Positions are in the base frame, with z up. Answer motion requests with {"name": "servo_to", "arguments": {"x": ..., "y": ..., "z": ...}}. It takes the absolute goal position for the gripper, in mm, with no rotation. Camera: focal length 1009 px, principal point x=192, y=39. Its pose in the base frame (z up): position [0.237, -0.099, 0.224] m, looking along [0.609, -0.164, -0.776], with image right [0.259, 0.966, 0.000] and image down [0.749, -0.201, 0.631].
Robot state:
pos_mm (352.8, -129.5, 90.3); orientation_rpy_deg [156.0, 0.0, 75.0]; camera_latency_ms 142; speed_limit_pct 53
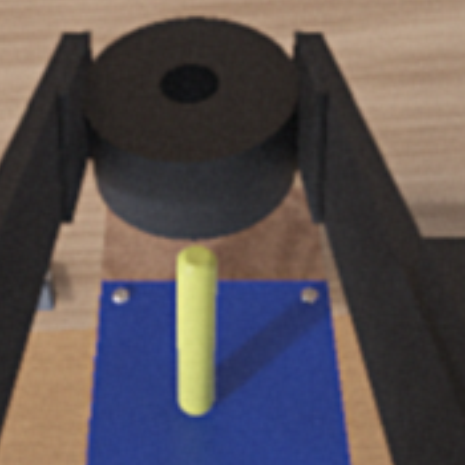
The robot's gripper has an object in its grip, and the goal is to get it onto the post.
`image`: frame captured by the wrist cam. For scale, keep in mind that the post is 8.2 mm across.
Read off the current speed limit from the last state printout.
53%

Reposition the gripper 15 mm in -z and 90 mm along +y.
{"name": "servo_to", "arguments": {"x": 352.8, "y": -39.5, "z": 75.3}}

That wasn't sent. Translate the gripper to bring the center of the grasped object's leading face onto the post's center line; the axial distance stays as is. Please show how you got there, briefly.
Now at (352.8, -129.5, 90.3)
Move by (0.1, 0.4, -11.7)
x: 352.8 + 0.1 = 352.9
y: -129.5 + 0.4 = -129.1
z: 90.3 - 11.7 = 78.6
=> {"name": "servo_to", "arguments": {"x": 352.9, "y": -129.1, "z": 78.6}}
